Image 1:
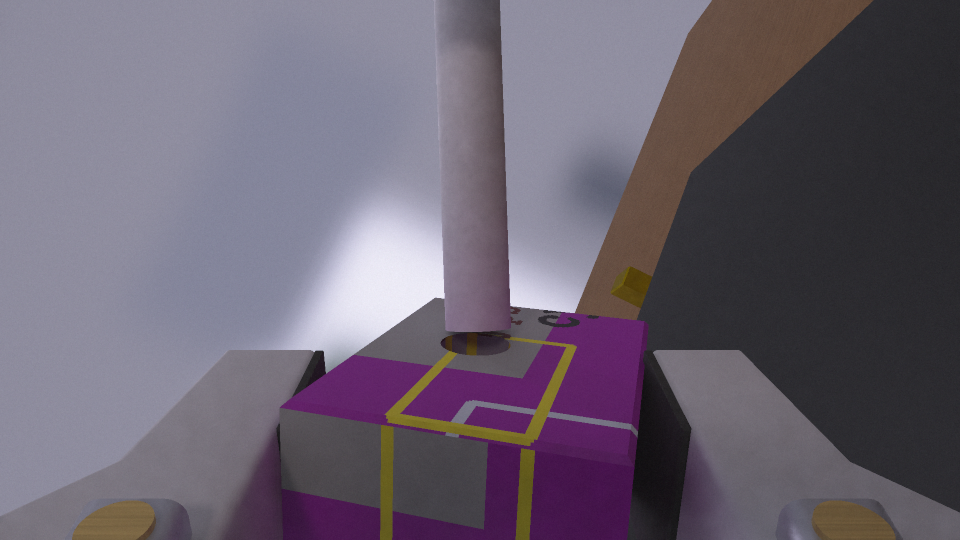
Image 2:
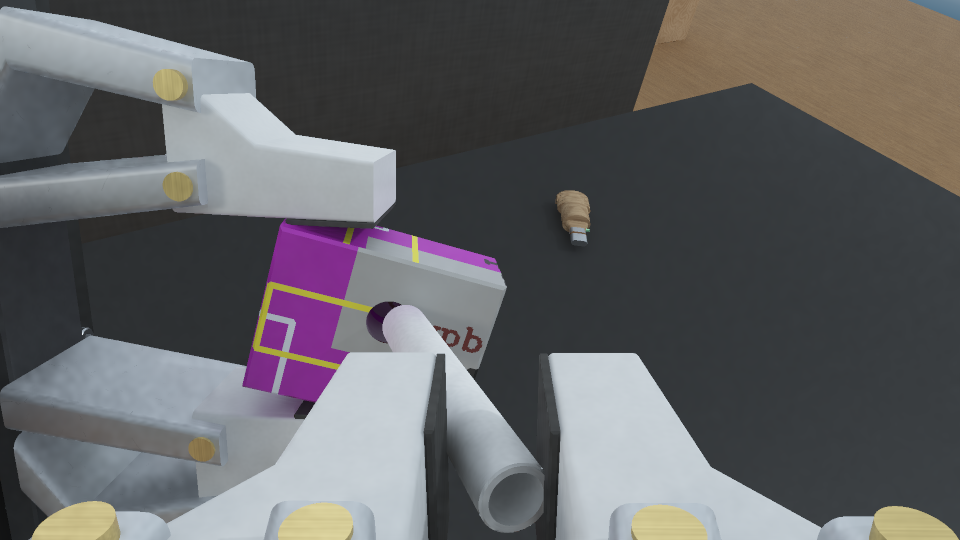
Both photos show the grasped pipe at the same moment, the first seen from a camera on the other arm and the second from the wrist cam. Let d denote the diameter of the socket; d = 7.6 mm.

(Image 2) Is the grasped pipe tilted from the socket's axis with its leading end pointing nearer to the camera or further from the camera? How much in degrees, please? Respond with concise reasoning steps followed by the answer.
Leading end at (404, 326)
50 mm back along its center line: (510, 489)
If it were straight, that would be at (403, 535)
The difference has a component of 35.8 px nearer to the camera
At about 8.75 px/mm, that's 35.8 / 8.75 = 4.1 mm
Its back end leans asin(4.1 / 50) = 5° that way, so its leading end points further from the camera
Answer: 5 deg further
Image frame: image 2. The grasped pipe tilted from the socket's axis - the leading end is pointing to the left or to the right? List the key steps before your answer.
Leading end at (404, 326)
50 mm back along its center line: (510, 489)
If it were straight, that would be at (403, 535)
The difference has a component of 105.4 px to the right
At about 10.46 px/mm, that's 105.4 / 10.46 = 10.1 mm
Its back end leans asin(10.1 / 50) = 12° that way, so its leading end points to the left
Answer: Left
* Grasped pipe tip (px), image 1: (478, 328)
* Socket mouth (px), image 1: (475, 343)
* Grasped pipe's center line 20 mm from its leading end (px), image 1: (472, 150)
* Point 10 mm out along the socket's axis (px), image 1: (479, 253)
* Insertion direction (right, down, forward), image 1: [-0.04, 0.97, 0.22]
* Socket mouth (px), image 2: (389, 322)
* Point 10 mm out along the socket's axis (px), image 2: (387, 348)
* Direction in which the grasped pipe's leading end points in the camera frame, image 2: [-0.31, -0.24, 0.92]
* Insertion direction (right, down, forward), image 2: [-0.11, -0.32, 0.94]
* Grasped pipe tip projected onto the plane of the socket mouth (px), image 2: (404, 323)
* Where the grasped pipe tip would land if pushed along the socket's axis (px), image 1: (477, 336)
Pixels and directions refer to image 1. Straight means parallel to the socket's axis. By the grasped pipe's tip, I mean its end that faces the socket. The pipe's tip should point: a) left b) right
a
